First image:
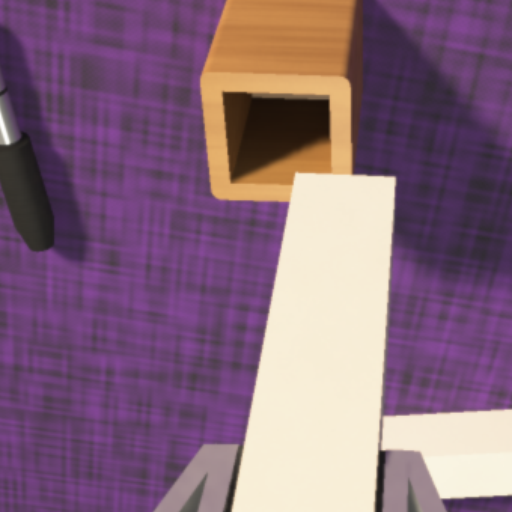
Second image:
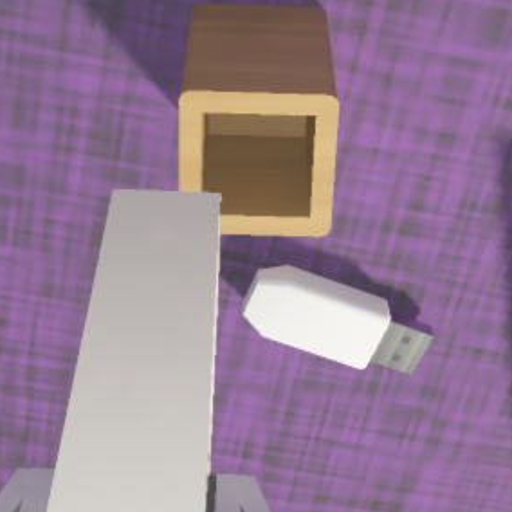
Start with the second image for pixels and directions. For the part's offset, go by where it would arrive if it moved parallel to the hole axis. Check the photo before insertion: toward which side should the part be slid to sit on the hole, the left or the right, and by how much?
The right, 14 mm
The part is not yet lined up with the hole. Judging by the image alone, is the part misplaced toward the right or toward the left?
Toward the left
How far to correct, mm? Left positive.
-14 mm
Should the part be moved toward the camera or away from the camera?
toward the camera
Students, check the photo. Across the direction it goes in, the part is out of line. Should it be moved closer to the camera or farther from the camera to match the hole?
Closer
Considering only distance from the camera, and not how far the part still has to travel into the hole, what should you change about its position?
Move it closer to the camera
